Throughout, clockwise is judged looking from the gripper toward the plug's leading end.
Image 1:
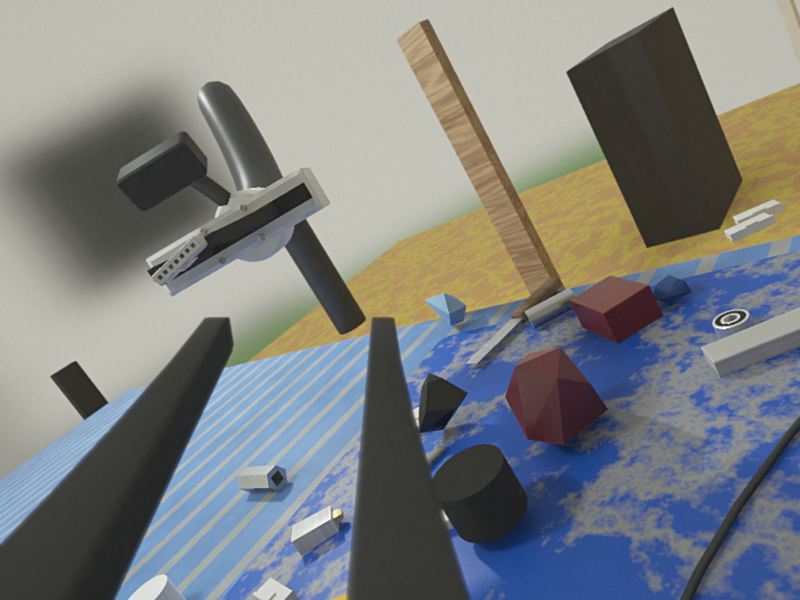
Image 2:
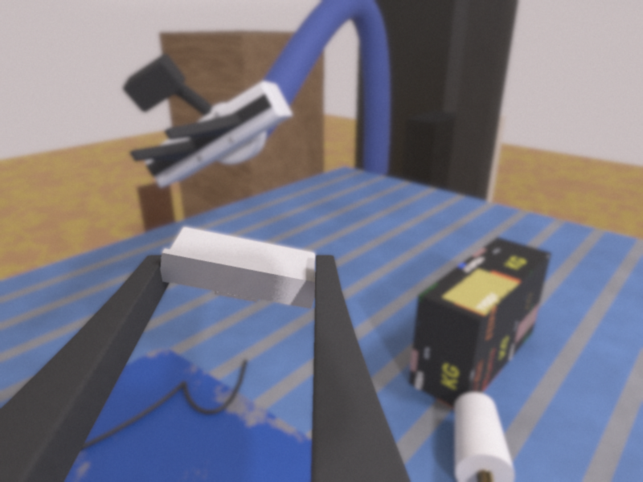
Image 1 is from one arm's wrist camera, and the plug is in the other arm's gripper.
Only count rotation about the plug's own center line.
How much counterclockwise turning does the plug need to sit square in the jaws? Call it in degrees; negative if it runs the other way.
13

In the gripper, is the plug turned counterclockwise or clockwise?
clockwise
